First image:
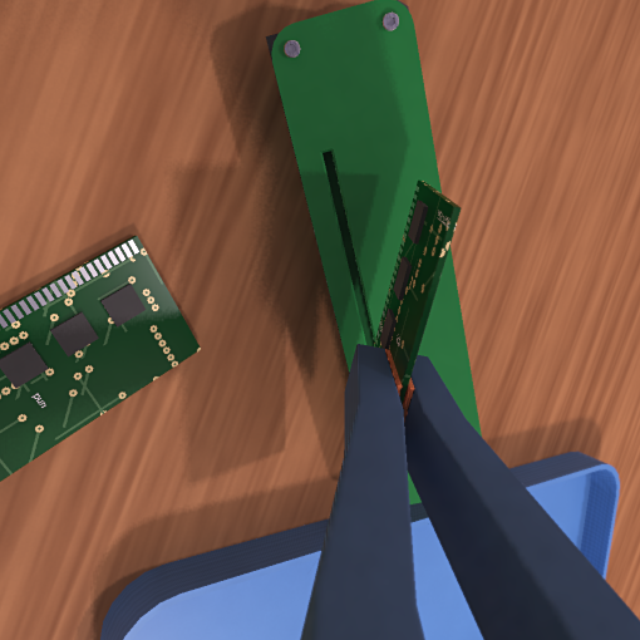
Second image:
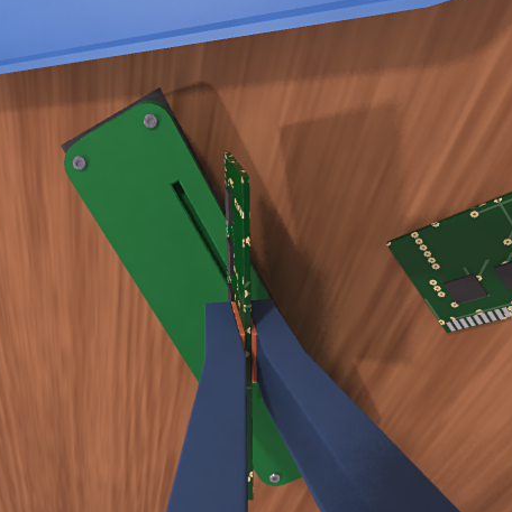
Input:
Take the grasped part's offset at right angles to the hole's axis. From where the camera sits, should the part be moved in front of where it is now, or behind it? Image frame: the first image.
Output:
in front

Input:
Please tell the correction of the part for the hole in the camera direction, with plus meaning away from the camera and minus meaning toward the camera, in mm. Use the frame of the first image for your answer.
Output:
-7.0 mm

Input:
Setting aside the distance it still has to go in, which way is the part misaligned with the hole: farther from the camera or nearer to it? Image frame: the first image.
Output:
Farther

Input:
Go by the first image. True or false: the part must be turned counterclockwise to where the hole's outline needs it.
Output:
True

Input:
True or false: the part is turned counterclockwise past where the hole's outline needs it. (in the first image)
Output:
False

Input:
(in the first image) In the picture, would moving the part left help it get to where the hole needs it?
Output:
Yes
